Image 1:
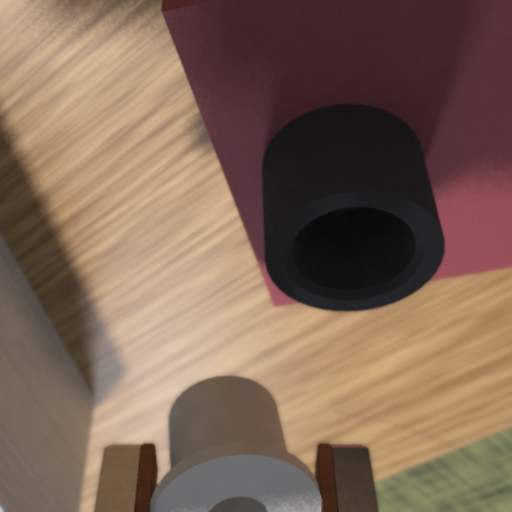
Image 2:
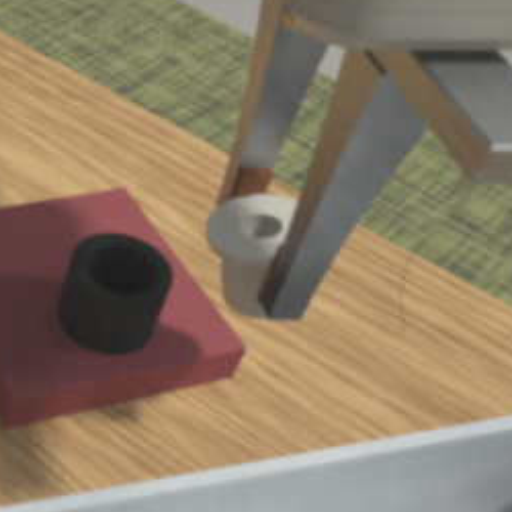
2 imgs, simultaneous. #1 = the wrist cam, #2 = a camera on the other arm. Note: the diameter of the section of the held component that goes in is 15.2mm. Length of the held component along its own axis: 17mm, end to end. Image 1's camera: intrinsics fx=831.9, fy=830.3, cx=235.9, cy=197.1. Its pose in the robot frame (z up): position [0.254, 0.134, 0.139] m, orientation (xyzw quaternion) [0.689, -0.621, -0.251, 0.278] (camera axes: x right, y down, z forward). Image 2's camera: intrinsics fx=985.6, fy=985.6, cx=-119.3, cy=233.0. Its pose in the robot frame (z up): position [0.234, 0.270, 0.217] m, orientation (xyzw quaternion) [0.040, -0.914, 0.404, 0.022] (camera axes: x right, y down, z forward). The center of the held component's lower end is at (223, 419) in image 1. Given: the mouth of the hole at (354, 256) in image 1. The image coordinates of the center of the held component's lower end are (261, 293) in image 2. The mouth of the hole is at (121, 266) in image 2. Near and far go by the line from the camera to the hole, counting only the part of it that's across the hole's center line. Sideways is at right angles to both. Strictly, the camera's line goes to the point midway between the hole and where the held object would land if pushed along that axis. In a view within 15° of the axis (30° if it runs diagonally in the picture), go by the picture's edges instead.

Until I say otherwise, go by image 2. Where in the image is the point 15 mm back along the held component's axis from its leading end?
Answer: (261, 235)

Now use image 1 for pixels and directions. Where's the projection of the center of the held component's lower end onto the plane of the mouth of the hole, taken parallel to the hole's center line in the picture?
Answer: (224, 362)

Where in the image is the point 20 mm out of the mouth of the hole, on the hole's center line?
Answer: (373, 394)

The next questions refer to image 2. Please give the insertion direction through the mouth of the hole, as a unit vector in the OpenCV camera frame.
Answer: [-0.07, 0.74, 0.67]

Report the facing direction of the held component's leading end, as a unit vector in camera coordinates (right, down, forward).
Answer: [0.23, 0.78, 0.58]

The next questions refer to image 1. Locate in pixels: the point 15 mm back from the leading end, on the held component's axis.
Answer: (235, 504)

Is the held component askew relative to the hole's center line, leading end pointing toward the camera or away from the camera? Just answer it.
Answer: away

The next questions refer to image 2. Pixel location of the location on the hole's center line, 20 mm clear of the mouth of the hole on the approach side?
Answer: (144, 197)

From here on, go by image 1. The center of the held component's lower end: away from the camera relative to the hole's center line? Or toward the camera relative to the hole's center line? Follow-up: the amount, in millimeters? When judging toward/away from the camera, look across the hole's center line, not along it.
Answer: away, 22 mm

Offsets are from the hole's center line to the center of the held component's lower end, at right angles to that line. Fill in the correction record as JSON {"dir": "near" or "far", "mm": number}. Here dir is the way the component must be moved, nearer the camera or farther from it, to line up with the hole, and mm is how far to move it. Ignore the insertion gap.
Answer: {"dir": "near", "mm": 22}

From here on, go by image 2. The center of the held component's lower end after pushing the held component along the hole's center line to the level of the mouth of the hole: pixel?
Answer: (247, 324)

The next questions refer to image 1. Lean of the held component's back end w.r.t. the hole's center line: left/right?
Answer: right

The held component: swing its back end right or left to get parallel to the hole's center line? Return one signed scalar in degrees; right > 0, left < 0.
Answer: -7

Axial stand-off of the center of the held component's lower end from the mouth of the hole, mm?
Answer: 9 mm
